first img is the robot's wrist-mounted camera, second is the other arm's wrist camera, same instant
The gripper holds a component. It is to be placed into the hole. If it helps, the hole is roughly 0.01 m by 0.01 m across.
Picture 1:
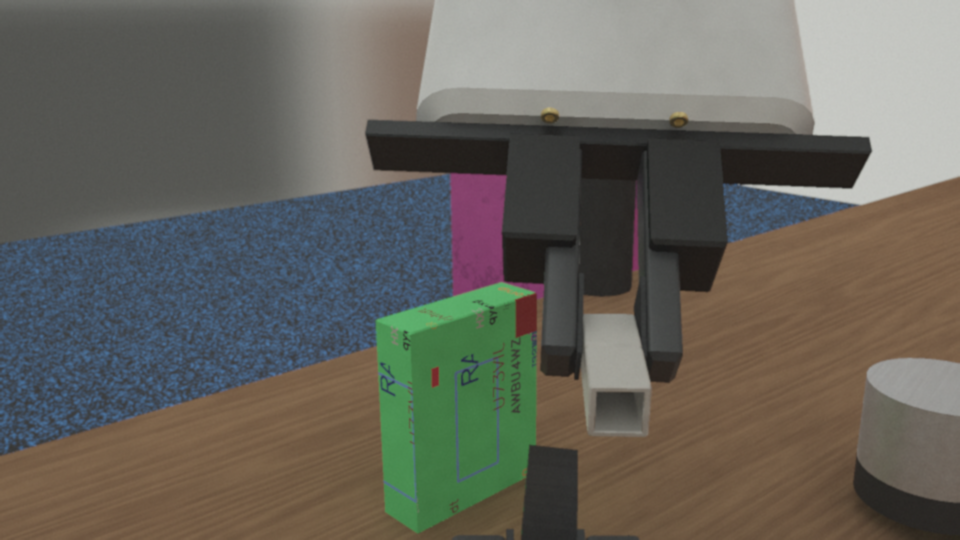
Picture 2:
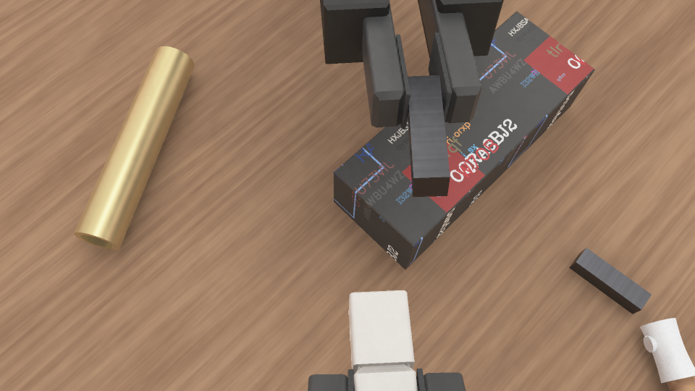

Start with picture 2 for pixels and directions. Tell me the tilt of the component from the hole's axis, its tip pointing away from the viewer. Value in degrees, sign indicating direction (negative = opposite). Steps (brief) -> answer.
Tip at (430, 187)
30 mm back along its center line: (423, 94)
If it were straight, that would be at (417, 94)
The difference has a component of 1.0 px away from the viewer
At about 2.39 px/mm, that's 1.0 / 2.39 = 0.4 mm
Its back end leans asin(0.4 / 30) = 1° that way, so its tip points toward the viewer
Answer: -1

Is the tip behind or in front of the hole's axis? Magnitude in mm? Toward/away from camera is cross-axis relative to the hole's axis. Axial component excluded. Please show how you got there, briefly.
Picture 2: tip at (430, 187), hole at (376, 301)
Picture 1: tip at (551, 466), hole at (619, 412)
Let g be the gap along the axis, d the offset away from picture 2's camera, and s the offset to the right in picture 2
s ≈ 15.9 mm
In picture 2 it looks 26.8 mm out along the axis: 0.93 g - 0.37 d + 0.02 s = 26.8
In picture 1 it looks 7.9 mm out along the axis: 0.57 g + 0.78 d - 0.26 s = 7.9
Solving: g = 26.8 mm, d = -4.2 mm
Answer: 4.2 mm in front

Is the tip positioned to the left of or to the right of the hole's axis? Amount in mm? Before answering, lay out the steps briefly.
Tip at (430, 187), hole at (376, 301)
Gap along the axis ≈ 26.7 mm
Pushed straight in, it lands at (445, 287)
Its miss has a component of 69.7 px to the right
Scale that way ≈ 4.39 px/mm
Offset = 69.7 / 4.39 = 15.9 mm
Answer: 15.9 mm right

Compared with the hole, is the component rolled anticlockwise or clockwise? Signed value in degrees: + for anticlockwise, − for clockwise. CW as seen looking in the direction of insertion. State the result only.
-4

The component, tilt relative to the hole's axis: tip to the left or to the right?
Left

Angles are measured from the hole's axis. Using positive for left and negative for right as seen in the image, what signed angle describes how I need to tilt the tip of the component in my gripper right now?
-3°
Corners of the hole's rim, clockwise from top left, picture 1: (596, 392), (644, 392), (641, 432), (594, 431)
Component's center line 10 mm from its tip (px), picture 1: (549, 503)
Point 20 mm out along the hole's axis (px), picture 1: (629, 472)
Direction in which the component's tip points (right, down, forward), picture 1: [0.11, -0.43, 0.90]
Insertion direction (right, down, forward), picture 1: [0.05, -0.42, 0.90]
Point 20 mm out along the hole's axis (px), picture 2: (370, 226)
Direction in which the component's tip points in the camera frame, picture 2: [0.00, 0.85, -0.53]
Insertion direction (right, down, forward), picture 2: [0.05, 0.85, -0.52]
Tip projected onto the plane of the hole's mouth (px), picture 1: (548, 386)
